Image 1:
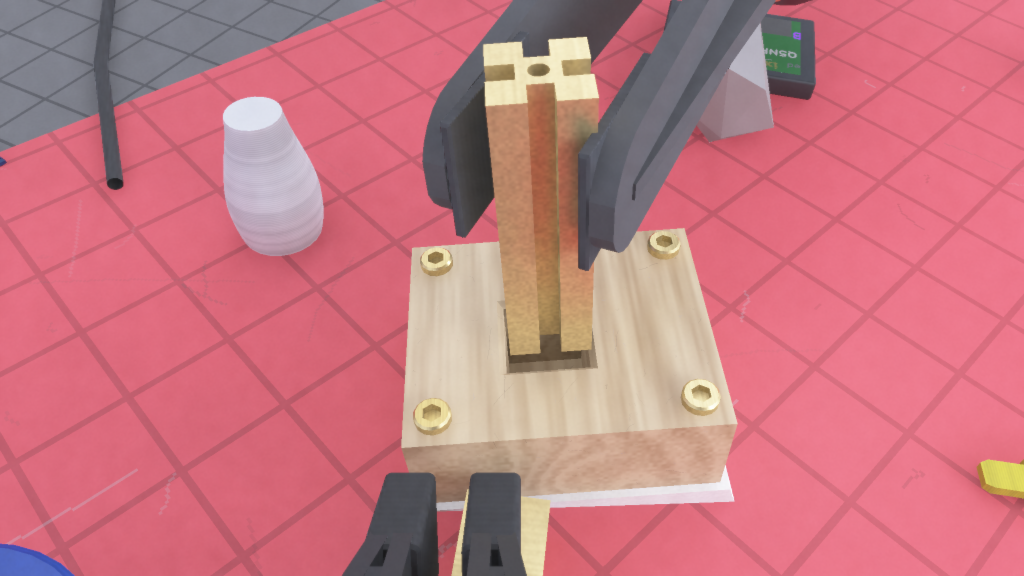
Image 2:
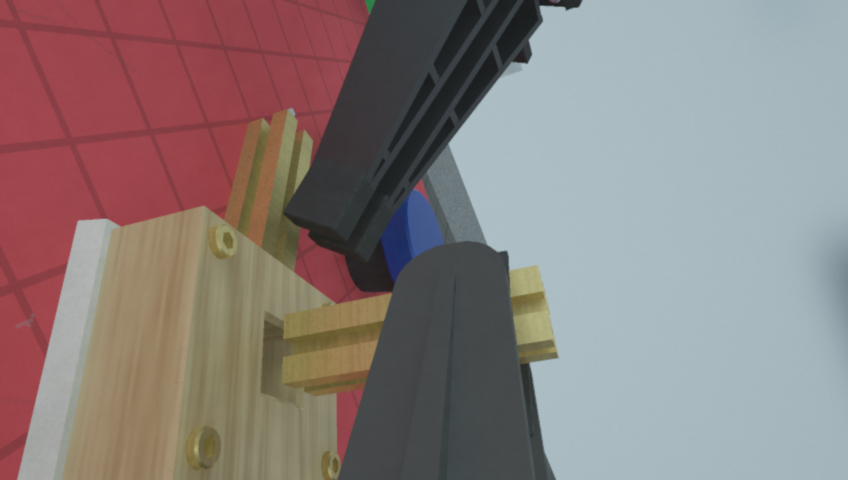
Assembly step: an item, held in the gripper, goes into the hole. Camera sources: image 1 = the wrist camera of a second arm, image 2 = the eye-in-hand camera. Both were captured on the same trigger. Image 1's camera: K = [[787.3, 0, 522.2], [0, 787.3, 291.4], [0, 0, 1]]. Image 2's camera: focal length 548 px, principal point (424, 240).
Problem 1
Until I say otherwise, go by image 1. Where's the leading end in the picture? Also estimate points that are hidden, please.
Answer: (547, 320)
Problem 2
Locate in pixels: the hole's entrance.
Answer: (545, 333)
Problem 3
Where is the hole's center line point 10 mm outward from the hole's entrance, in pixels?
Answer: (543, 299)
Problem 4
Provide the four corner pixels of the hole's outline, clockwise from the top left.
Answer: (503, 305), (582, 299), (590, 363), (506, 369)
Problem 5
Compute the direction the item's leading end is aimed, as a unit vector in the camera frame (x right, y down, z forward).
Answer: [0.05, 0.66, 0.75]
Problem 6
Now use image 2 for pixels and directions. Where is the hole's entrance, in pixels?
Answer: (284, 361)
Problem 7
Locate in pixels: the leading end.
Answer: (300, 356)
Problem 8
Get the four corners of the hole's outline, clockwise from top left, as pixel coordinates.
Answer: (267, 317), (302, 336), (301, 403), (263, 391)
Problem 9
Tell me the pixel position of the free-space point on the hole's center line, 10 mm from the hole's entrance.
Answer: (325, 354)
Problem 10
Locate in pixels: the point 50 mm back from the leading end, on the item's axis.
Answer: (523, 317)
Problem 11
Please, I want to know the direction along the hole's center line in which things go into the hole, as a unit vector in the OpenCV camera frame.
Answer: [-0.95, 0.21, 0.22]
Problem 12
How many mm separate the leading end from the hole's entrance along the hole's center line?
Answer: 4 mm
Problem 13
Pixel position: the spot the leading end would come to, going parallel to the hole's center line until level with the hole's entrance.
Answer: (283, 359)
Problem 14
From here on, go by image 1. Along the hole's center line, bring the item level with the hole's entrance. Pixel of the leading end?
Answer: (548, 334)
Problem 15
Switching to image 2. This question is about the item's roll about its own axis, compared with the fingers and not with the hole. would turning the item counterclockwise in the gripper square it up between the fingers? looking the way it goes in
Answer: no
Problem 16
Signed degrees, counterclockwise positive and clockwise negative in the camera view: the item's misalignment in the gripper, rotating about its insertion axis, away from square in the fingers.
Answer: 27°
